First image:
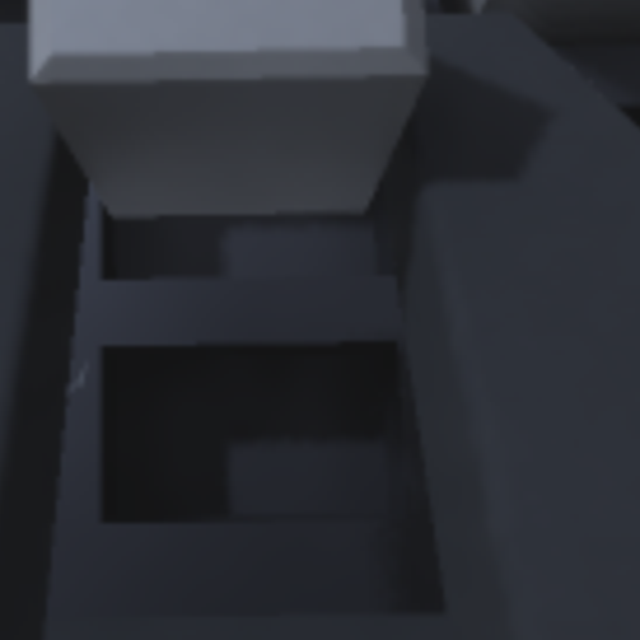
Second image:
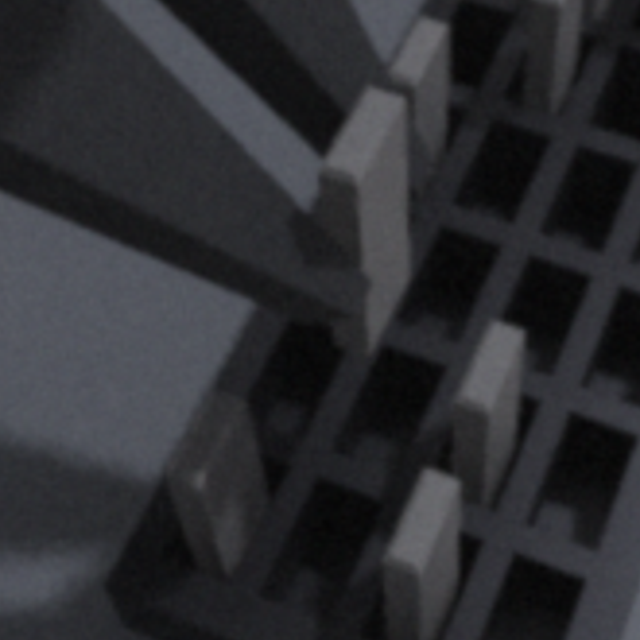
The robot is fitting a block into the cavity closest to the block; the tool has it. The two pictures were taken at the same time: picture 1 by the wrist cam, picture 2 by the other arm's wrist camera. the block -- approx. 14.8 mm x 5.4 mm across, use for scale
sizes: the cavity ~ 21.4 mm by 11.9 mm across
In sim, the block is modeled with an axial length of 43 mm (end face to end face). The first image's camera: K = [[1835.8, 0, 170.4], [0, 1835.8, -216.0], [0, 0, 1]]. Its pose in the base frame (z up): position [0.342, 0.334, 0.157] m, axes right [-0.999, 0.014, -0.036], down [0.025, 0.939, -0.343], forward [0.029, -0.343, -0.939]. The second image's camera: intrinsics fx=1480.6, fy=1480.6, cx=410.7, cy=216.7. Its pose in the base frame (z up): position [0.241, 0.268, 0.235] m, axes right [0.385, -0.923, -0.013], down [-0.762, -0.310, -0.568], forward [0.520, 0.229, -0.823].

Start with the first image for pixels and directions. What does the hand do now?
It's lined up and straight, so guide it straight in.
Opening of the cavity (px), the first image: (244, 194)
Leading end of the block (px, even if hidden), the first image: (237, 170)
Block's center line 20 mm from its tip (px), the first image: (233, 111)
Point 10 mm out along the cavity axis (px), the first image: (244, 174)
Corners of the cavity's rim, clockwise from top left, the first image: (100, 116), (385, 110), (393, 274), (100, 280)
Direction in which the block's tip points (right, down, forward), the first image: [0.04, 0.34, 0.94]
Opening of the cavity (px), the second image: (389, 407)
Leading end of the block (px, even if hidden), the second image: (373, 312)
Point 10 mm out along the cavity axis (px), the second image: (388, 378)
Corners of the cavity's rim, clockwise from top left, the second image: (382, 342), (448, 366), (398, 476), (329, 450)
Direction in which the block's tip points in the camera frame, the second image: [0.01, 0.57, 0.82]
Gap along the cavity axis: 27.7 mm
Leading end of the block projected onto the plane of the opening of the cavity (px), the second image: (378, 400)
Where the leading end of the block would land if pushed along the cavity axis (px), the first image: (237, 224)
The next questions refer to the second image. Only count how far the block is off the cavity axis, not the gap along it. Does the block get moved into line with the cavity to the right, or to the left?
right
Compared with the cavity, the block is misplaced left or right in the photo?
Left
